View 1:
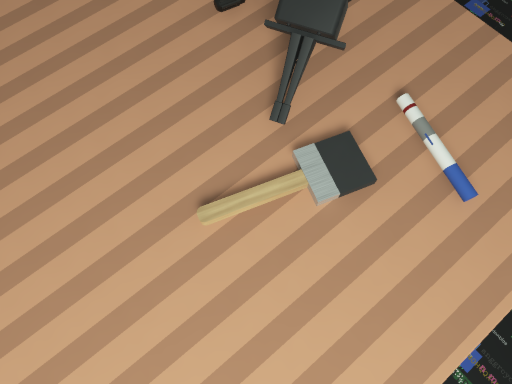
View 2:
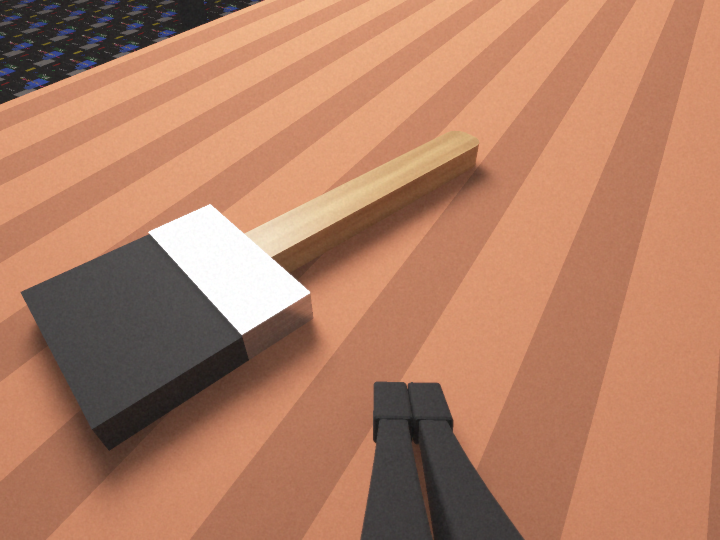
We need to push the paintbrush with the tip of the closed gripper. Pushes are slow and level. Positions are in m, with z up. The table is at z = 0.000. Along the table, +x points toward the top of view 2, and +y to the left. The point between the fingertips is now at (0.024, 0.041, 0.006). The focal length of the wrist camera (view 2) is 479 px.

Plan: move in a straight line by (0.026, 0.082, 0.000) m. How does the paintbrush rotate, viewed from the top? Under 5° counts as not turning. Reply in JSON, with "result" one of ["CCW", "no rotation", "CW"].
{"result": "CW"}
